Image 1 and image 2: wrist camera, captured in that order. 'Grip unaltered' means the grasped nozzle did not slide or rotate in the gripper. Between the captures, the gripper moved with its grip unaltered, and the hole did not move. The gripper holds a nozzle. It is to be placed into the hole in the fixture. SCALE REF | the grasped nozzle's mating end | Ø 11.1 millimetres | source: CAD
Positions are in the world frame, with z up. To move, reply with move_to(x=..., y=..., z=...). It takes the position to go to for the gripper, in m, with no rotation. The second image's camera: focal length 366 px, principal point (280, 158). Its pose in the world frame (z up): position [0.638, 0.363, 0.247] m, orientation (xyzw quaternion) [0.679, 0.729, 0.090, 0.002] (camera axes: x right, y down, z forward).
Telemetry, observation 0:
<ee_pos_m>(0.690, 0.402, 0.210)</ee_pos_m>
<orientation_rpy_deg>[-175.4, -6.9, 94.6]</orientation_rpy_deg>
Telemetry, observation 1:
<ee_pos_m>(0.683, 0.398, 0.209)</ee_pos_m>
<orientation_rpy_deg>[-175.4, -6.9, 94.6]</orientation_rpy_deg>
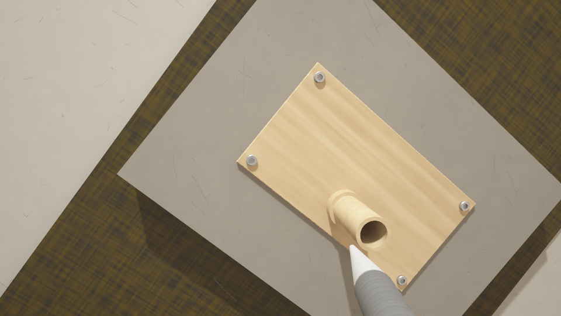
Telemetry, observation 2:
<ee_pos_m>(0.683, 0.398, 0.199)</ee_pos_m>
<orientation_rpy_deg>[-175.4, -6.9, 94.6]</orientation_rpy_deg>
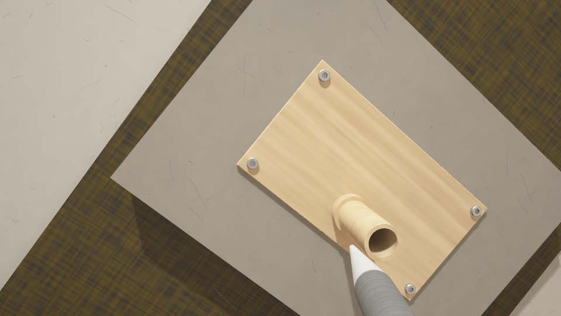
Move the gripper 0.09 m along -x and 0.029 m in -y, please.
move_to(x=0.593, y=0.369, z=0.199)
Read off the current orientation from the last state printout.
[-175.4, -6.9, 94.6]
